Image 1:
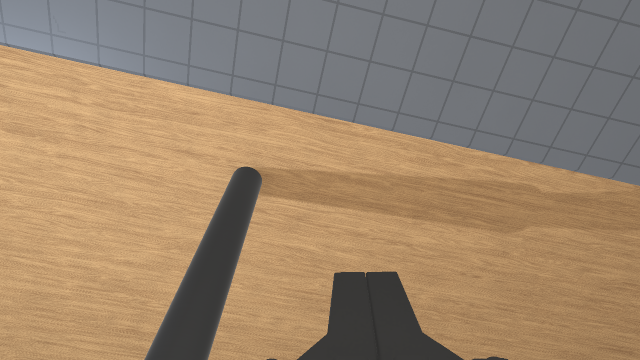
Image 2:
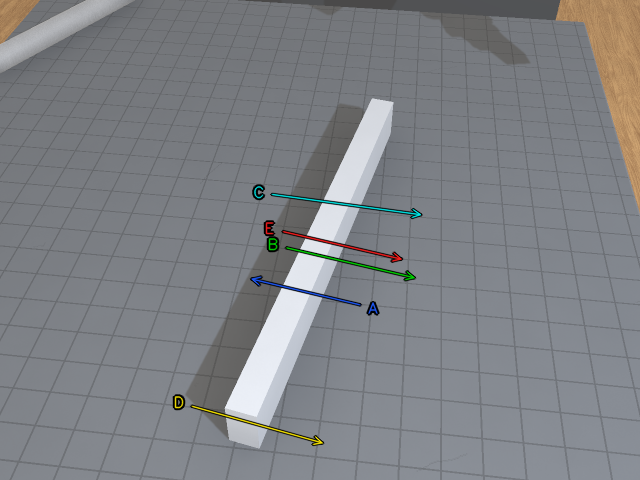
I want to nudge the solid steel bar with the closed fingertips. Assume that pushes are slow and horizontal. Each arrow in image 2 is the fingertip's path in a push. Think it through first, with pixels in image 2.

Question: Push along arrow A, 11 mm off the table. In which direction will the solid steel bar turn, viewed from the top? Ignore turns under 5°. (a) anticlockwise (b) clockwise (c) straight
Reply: Center of mass: (326, 239)
Path: (360, 304) to (252, 279)
Looking along the push, its line passes 43 mm left of the center of mass.
Pushing on the left turns it clockwise.
Answer: b
